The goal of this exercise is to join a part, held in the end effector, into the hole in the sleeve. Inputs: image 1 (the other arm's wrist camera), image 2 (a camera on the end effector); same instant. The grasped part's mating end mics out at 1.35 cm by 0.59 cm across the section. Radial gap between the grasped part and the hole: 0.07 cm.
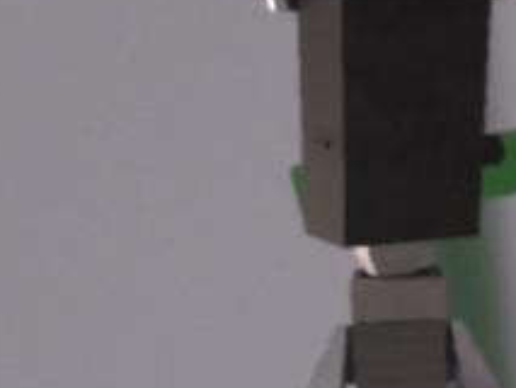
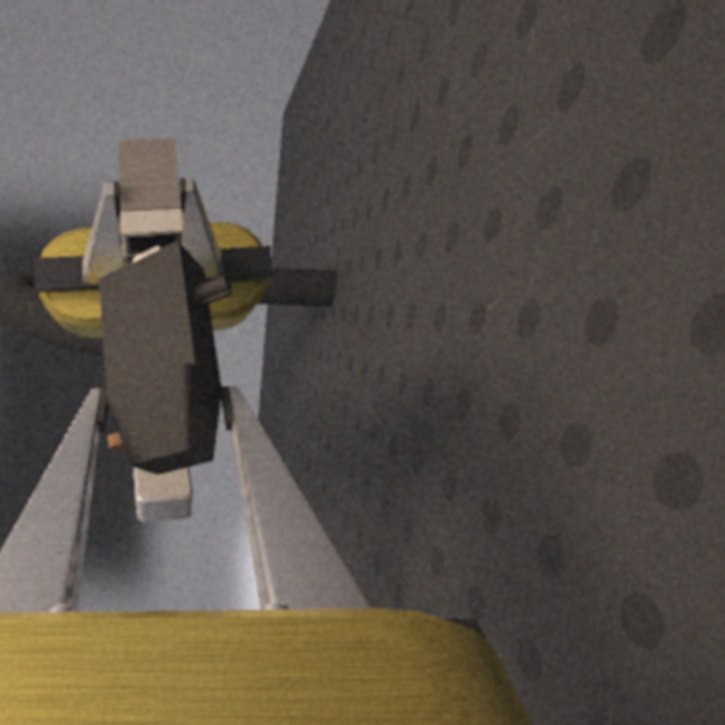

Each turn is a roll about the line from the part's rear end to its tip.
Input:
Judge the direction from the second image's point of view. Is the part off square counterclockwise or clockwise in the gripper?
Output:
counterclockwise
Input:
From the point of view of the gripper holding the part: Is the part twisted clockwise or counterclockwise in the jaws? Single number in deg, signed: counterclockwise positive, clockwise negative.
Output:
+30
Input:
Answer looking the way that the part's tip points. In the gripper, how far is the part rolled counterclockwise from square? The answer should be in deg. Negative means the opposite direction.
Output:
+30
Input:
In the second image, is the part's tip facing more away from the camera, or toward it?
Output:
away
